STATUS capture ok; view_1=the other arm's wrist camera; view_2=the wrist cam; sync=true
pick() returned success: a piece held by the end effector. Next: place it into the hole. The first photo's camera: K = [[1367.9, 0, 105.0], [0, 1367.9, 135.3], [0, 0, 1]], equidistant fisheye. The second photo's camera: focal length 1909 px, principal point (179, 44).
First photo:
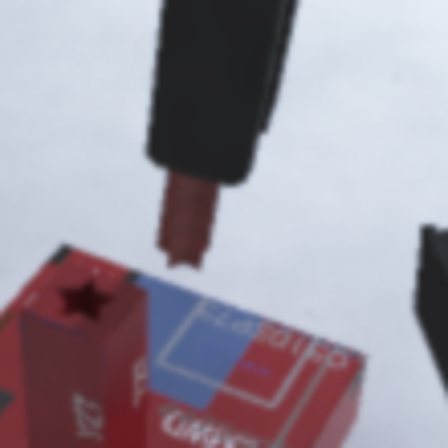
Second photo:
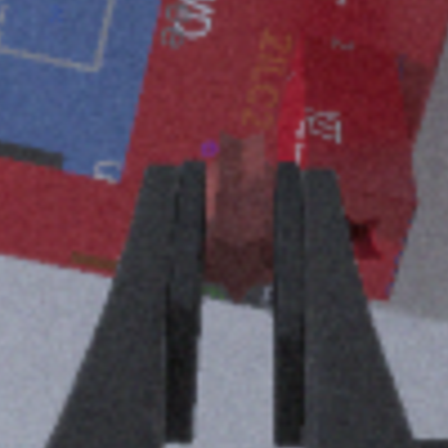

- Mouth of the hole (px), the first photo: (84, 299)
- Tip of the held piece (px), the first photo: (182, 254)
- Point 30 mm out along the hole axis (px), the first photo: (78, 119)
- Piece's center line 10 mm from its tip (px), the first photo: (191, 200)
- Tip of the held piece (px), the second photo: (240, 159)
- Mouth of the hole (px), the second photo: (348, 243)
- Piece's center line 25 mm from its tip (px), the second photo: (238, 248)
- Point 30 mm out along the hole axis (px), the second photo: (360, 390)
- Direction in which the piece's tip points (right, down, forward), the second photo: [0.04, -0.29, 0.96]
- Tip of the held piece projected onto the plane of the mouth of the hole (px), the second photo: (240, 157)
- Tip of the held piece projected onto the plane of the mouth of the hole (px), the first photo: (182, 256)
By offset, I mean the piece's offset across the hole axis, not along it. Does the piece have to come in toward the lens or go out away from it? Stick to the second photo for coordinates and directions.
out
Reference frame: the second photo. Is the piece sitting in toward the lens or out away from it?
in
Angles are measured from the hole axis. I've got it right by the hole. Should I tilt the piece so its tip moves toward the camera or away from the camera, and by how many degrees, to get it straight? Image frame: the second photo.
Tip toward the camera, 6°
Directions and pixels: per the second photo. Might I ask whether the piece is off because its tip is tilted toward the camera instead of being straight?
No
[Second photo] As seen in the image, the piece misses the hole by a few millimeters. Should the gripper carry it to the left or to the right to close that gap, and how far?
To the right, 11.7 mm
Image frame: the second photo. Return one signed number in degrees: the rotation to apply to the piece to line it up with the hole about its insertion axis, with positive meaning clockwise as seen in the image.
12
